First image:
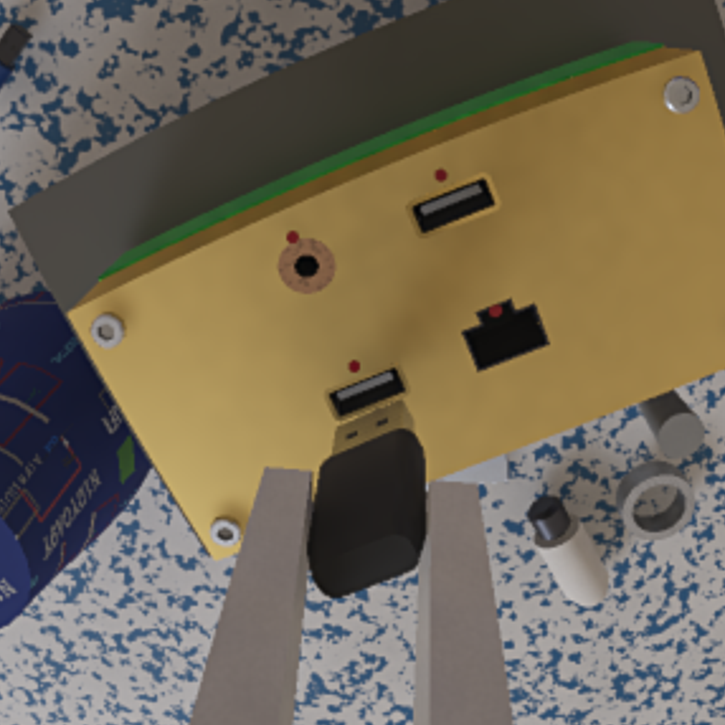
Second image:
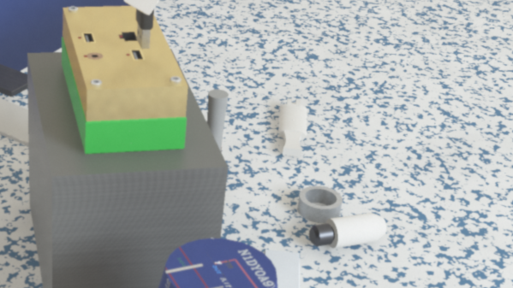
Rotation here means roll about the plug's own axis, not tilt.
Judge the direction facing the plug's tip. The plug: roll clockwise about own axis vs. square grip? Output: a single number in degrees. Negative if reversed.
31
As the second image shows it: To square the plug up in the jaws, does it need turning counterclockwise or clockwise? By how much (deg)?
clockwise, 31°
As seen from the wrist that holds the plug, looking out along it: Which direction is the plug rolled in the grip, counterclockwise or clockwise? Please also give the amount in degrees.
counterclockwise, 31°
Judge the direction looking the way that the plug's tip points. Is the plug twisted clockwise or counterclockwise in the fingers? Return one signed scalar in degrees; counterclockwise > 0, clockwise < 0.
31
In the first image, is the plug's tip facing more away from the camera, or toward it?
away
